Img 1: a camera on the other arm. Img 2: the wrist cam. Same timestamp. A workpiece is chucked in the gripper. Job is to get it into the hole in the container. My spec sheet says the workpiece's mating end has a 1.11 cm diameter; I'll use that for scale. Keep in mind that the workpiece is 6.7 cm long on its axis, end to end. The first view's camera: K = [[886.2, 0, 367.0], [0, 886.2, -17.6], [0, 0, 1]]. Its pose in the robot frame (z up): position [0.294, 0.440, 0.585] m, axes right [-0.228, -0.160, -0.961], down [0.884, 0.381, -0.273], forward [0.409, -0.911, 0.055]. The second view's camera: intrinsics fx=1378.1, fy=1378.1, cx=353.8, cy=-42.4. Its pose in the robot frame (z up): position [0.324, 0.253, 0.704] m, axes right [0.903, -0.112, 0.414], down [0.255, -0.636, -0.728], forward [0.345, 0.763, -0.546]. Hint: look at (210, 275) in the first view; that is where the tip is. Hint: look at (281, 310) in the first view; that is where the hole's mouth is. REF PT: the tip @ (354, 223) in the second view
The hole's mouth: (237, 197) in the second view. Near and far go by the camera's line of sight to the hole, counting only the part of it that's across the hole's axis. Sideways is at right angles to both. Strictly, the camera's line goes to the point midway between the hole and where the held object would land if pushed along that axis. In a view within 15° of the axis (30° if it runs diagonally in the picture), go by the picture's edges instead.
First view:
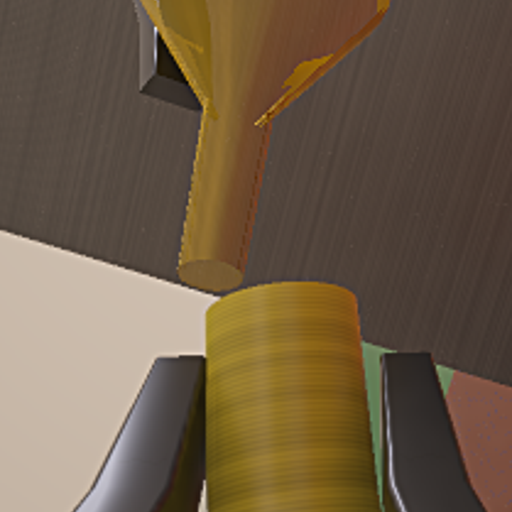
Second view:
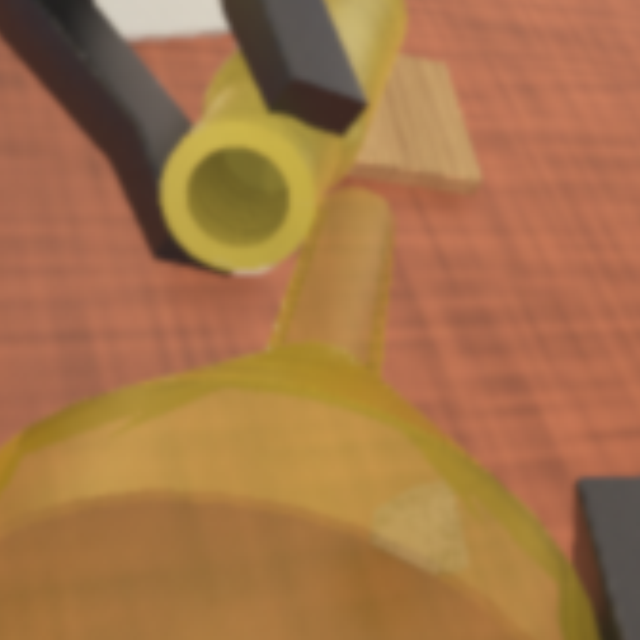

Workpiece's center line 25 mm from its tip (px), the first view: (236, 125)
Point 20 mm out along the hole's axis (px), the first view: (272, 161)
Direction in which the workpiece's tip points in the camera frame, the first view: [-0.04, 0.70, -0.71]
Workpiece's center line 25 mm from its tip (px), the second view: (321, 369)
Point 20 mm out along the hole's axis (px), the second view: (198, 263)
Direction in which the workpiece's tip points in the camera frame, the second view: [0.12, -0.36, 0.93]
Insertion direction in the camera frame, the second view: [0.12, -0.17, 0.98]
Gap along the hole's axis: 9.6 mm
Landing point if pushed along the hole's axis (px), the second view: (364, 193)
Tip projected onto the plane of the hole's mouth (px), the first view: (211, 348)
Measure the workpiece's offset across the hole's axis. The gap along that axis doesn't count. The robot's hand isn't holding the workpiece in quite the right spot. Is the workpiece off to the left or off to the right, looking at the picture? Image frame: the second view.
It's off to the right.
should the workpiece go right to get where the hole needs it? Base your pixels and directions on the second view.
no
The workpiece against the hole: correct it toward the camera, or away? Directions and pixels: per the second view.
away
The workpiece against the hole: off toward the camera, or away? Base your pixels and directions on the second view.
toward the camera
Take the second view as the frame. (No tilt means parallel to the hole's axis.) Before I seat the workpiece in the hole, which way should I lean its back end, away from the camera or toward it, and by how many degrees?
Toward the camera, by 10 degrees.
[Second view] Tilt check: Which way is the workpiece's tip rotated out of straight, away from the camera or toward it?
The tip is rotated 10° toward the camera.
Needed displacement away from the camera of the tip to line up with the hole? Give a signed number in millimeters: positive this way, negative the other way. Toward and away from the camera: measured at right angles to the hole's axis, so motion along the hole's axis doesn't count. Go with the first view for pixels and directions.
-12.0
